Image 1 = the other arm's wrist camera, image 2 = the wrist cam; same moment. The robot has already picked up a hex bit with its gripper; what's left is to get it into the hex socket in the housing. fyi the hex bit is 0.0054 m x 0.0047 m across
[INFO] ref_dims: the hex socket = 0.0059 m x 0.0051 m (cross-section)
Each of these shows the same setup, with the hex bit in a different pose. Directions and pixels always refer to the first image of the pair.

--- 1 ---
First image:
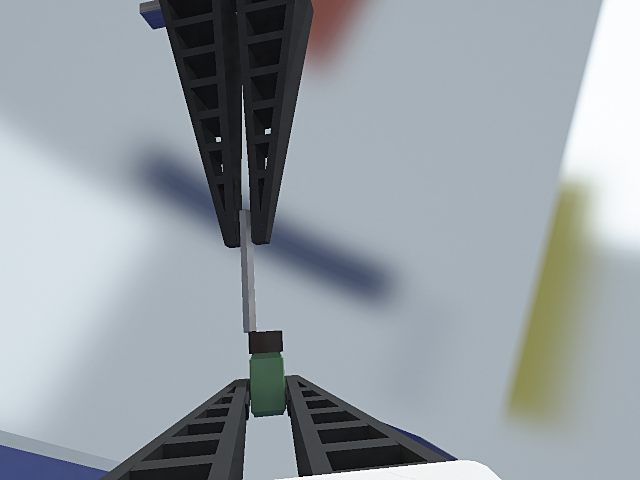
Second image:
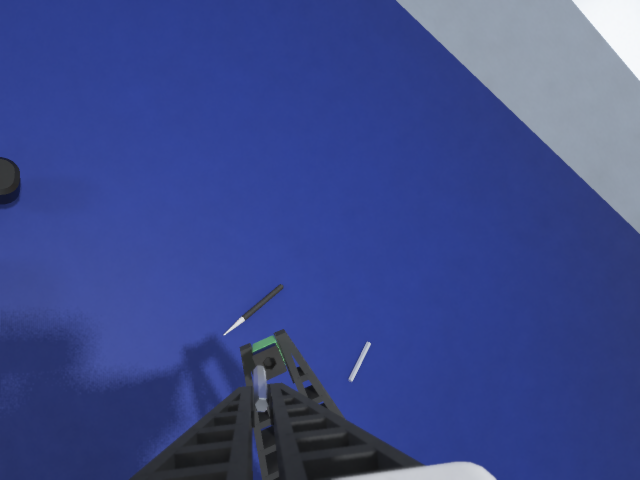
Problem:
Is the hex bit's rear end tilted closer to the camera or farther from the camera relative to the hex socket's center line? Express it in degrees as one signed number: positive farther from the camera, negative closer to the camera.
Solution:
0
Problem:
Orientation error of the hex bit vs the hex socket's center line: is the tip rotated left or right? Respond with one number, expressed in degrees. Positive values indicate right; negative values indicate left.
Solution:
0
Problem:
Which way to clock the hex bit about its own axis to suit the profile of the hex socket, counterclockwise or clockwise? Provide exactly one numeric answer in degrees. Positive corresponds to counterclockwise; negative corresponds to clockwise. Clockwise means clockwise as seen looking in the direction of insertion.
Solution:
2
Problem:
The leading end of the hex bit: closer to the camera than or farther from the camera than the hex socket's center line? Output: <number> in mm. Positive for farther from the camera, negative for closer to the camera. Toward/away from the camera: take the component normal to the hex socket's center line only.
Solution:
-0.9
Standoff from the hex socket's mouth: 0.1 mm

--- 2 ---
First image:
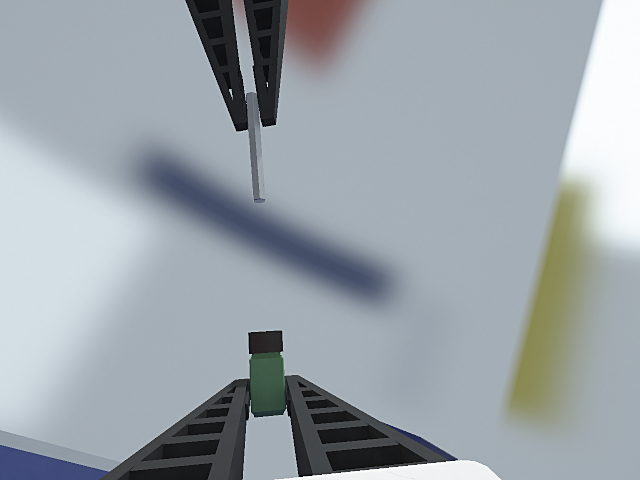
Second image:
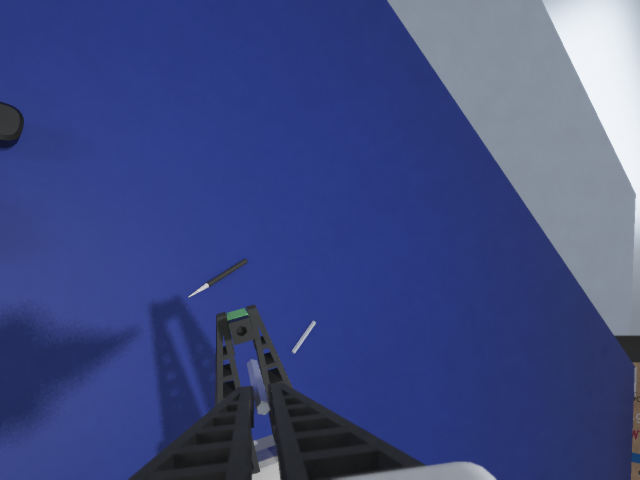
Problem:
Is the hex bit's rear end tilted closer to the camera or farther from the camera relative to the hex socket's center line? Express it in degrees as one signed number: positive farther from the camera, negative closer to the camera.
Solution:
1
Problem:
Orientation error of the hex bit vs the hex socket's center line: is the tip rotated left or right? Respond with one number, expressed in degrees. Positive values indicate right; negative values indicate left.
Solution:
2
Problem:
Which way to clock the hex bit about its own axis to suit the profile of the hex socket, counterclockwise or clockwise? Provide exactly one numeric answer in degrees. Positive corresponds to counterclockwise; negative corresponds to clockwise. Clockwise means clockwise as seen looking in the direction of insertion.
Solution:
-4
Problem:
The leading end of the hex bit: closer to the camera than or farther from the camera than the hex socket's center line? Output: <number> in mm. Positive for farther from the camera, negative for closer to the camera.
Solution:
-2.0
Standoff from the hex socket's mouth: 50.5 mm
